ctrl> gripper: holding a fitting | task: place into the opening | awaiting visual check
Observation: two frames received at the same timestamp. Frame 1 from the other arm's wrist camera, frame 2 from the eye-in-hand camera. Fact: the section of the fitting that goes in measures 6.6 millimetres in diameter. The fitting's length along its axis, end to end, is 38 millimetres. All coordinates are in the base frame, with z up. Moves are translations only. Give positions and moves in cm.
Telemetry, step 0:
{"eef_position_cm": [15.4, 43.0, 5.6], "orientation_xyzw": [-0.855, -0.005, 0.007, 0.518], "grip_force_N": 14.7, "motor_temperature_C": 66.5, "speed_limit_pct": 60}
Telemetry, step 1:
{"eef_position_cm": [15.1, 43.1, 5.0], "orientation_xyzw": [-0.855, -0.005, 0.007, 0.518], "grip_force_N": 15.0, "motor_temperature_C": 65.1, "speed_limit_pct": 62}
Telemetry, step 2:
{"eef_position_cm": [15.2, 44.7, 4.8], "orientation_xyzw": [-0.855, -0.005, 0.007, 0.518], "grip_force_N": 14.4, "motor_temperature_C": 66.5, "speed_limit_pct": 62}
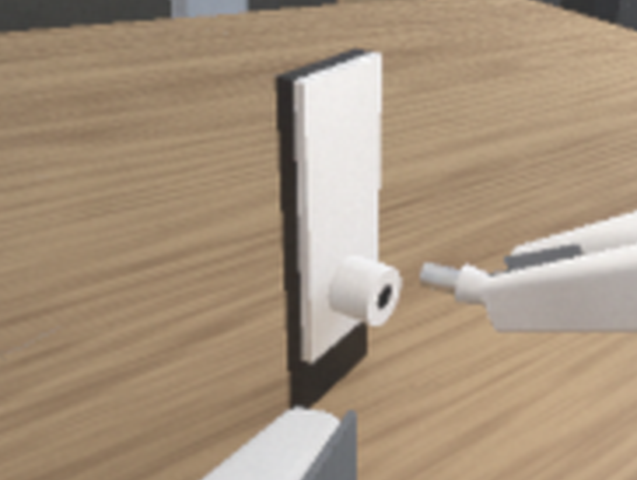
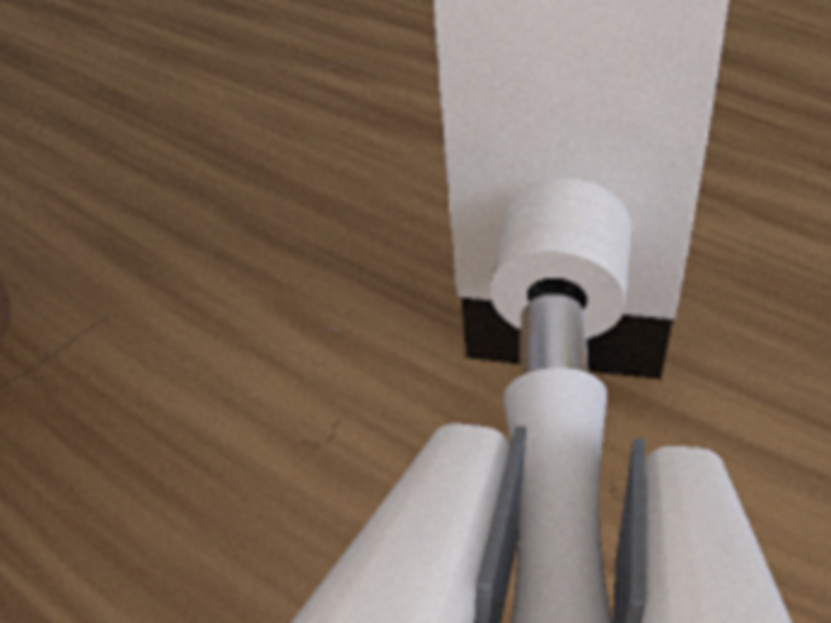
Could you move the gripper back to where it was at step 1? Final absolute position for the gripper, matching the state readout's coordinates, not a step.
[15.1, 43.1, 5.0]
